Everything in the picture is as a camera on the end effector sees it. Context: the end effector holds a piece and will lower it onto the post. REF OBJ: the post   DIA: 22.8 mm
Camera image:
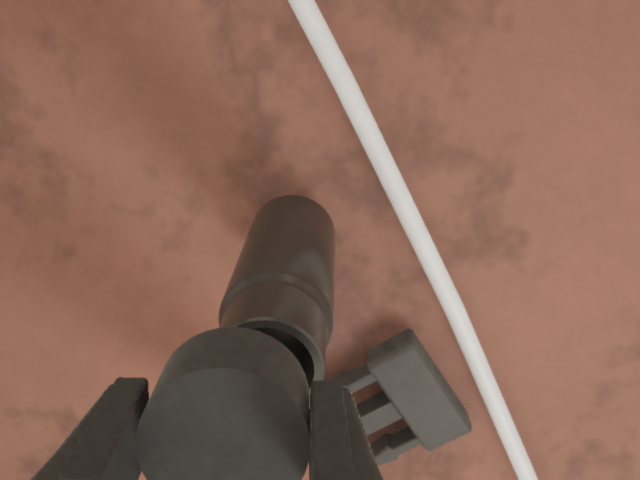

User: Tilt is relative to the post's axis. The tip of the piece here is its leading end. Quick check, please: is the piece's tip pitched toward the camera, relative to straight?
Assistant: No

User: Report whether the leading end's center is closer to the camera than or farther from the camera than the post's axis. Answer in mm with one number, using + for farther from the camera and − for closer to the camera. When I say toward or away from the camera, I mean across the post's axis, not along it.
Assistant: 2

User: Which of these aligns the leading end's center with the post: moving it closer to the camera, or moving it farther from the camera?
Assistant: closer

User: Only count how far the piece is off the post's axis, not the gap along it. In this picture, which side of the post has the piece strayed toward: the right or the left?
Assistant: It has strayed toward the left.

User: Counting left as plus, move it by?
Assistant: -5 mm

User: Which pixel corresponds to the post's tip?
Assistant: (266, 369)

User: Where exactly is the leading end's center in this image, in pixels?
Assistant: (234, 396)

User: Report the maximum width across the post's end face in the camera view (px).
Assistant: 112 px

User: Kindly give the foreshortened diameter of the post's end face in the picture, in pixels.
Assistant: 95 px

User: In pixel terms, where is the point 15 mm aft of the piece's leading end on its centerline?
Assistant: (224, 442)

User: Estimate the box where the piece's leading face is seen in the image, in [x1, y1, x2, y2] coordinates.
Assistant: [158, 326, 308, 460]

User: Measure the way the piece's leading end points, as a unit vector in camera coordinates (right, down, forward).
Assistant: [-0.02, -0.27, 0.96]

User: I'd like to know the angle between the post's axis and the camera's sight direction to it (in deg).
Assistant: 34°

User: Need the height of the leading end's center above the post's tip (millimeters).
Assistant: 8 mm

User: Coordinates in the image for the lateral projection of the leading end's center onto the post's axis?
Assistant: (261, 393)

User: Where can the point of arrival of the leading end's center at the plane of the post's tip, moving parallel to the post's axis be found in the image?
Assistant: (240, 372)

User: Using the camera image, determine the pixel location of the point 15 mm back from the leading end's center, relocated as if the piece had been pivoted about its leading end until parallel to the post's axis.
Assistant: (219, 451)
